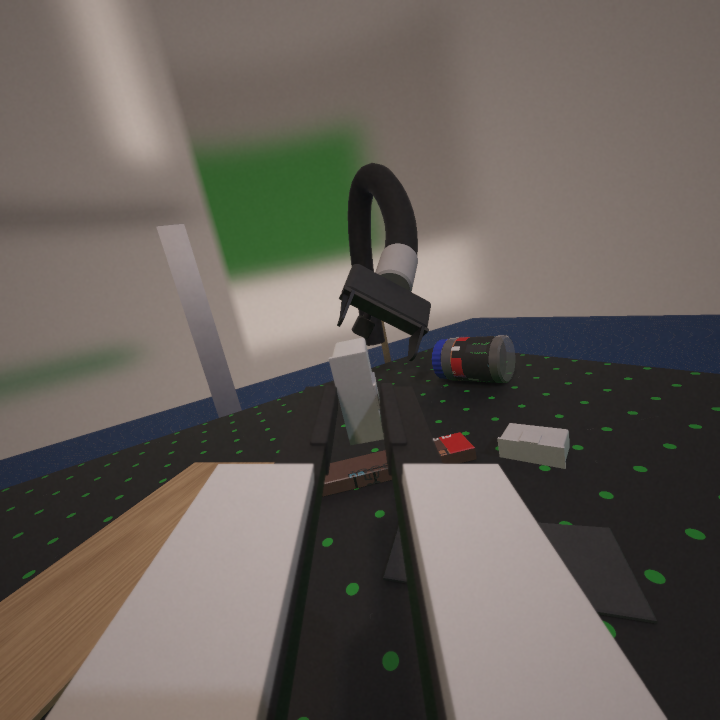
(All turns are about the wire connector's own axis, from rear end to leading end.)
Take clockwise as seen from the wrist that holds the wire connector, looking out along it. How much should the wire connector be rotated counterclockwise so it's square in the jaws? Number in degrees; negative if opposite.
-11.8
